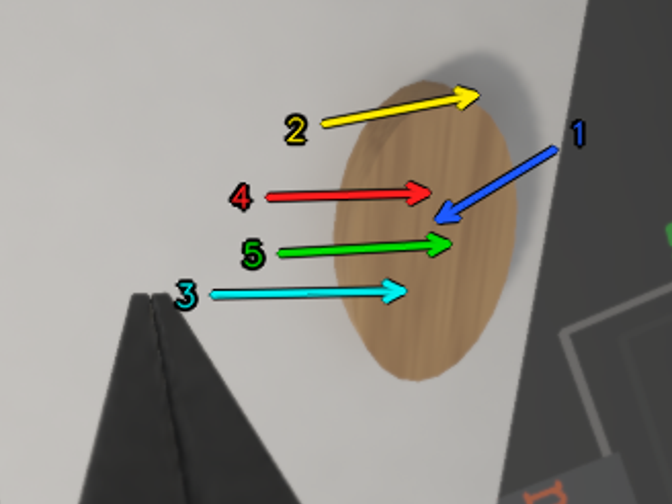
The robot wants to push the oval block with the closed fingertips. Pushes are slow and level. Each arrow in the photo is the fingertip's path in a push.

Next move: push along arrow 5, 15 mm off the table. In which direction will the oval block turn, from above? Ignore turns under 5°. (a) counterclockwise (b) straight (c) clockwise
b
